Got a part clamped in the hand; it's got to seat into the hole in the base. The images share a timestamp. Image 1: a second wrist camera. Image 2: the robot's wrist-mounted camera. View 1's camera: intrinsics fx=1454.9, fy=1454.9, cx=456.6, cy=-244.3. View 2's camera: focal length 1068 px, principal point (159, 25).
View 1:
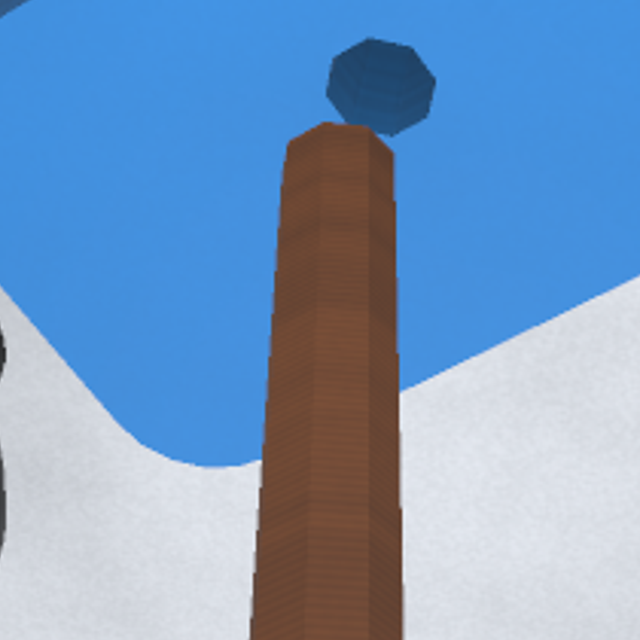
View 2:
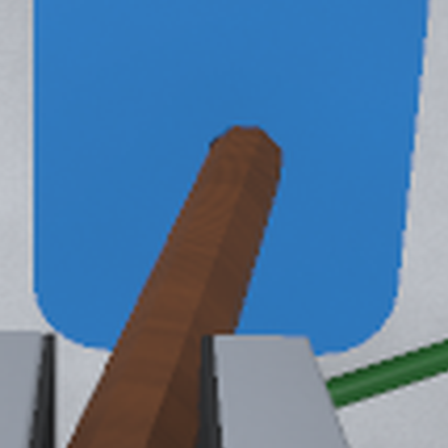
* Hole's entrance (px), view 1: (380, 87)
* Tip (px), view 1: (338, 163)
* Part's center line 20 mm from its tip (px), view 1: (332, 390)
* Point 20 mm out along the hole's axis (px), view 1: (344, 242)
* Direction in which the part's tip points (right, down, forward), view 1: [-0.05, -0.50, 0.87]
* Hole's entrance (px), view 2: (242, 157)
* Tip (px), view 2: (246, 160)
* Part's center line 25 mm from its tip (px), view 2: (209, 257)
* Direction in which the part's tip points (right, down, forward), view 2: [0.22, -0.25, 0.94]
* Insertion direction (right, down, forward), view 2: [-0.01, -0.27, 0.96]
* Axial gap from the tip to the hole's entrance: 7.9 mm
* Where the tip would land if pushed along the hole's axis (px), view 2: (241, 135)
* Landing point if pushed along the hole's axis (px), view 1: (352, 107)
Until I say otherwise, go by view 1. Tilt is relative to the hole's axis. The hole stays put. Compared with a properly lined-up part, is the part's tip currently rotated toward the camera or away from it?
The tip is rotated 9.6° toward the camera.
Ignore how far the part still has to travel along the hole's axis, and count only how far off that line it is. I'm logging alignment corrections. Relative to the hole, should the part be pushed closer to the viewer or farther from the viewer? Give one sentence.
It should be pushed closer to the viewer.
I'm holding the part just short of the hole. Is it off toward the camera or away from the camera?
It's off away from the camera.
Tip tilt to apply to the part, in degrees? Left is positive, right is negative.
-9.6°
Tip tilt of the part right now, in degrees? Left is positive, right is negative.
+9.6°
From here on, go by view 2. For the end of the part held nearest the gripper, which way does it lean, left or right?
left
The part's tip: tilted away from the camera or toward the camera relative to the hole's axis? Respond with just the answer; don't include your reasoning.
Away
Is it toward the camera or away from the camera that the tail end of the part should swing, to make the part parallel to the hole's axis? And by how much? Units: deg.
4.0° away
